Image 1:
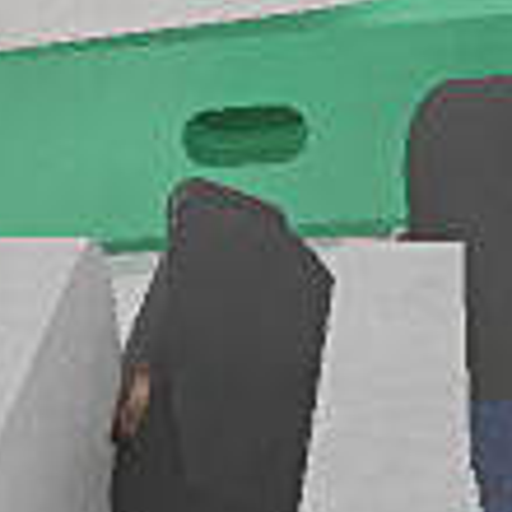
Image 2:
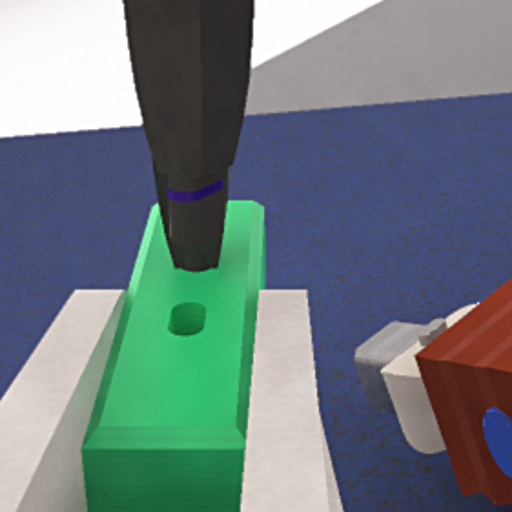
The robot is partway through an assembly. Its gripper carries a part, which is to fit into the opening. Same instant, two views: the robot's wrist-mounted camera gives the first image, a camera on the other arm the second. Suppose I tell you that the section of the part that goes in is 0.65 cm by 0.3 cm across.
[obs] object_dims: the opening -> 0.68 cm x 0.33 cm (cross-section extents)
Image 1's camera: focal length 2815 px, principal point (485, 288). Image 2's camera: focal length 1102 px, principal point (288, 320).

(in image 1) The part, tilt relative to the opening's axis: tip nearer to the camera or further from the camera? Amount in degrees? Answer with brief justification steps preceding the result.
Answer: If it were straight, the part would be seen about 20° from end-on
It's seen about 19° from end-on
Its back end leans 20 - 19 = 1° nearer to the camera, so its tip points further from the camera
Answer: 1 degree further
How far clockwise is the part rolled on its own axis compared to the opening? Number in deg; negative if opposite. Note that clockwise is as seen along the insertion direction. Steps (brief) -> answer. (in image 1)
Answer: Across its tip, its midline runs from (169, 193) to (286, 236)
Matched to the opening, that would run from (165, 222) to (290, 207)
So it's rolled about 28° clockwise
Answer: 28
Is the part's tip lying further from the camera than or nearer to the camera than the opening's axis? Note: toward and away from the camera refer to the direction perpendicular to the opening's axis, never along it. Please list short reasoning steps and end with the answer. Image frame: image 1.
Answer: Image 1: tip at (228, 215), opening at (245, 136)
Image 2: tip at (197, 234), opening at (187, 318)
Let g be the gap along the axis, d the offset away from image 1's camera, and s the offset to the right in image 1
s ≈ 0.1 mm
In image 1 it looks 4.1 mm out along the axis: 0.32 g + 0.95 d = 4.1
In image 2 it looks 7.5 mm out along the axis: 0.89 g - 0.2 d + 0.41 s = 7.5
Solving: g = 8.7 mm, d = 1.4 mm
Answer: further
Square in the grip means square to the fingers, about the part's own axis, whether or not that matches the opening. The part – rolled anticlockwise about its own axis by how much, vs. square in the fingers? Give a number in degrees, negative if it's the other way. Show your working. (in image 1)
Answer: Across its tip, its midline runs from (169, 193) to (286, 236)
Square in the fingers, that would run from (165, 216) to (291, 213)
So it's rolled about 23° clockwise
Answer: -23
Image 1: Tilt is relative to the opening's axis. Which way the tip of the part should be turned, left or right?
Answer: It should be turned to the right.
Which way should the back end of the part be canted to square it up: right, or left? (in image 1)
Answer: It should be canted left.
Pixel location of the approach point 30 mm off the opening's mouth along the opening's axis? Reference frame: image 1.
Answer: (193, 351)
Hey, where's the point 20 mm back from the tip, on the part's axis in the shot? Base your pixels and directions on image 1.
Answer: (229, 364)
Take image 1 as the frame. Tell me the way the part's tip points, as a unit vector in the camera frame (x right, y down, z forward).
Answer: [-0.09, -0.36, 0.93]
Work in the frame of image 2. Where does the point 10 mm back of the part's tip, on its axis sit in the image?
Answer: (194, 123)
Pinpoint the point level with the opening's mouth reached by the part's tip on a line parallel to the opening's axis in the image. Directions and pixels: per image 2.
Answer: (201, 320)
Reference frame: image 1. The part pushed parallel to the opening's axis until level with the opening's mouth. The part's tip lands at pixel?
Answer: (241, 160)
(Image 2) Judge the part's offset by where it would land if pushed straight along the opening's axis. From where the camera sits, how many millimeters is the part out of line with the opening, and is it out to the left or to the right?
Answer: 1.3 mm, to the right
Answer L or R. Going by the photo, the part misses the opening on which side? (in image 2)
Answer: R
